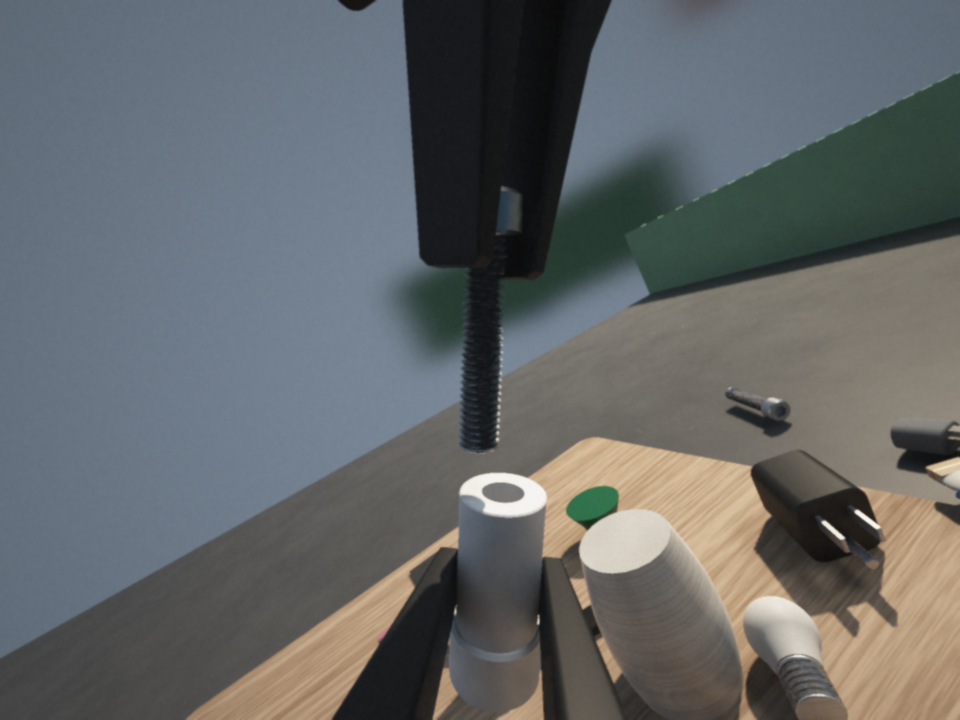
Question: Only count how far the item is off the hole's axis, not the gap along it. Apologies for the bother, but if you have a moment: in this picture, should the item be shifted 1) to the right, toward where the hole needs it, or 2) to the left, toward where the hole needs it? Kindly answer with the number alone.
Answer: 1

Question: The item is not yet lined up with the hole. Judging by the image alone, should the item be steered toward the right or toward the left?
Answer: Toward the right
